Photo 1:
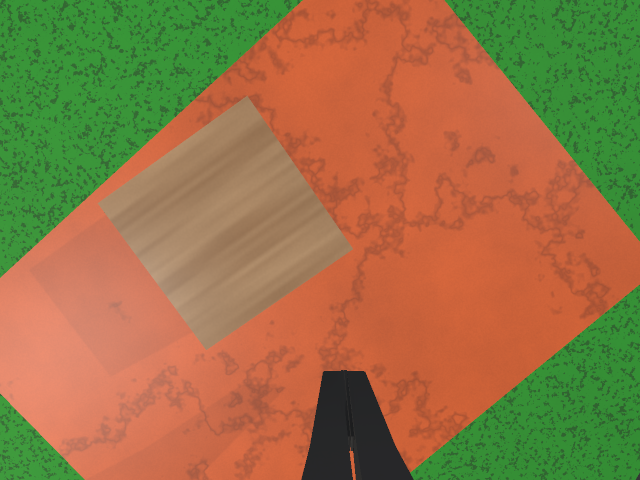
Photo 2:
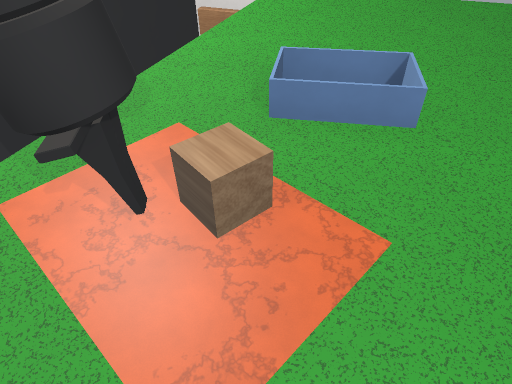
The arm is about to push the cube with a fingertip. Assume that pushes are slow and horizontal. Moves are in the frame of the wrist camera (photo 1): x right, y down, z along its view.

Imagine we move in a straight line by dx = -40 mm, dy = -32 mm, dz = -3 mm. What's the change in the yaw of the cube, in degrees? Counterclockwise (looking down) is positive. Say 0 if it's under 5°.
-15

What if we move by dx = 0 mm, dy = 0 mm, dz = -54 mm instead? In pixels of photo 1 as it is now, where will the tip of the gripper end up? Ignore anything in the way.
[356, 447]

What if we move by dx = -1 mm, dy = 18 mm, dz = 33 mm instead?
[336, 388]

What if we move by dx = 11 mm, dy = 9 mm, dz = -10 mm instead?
[374, 408]

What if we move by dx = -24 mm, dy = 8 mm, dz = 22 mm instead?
[286, 375]
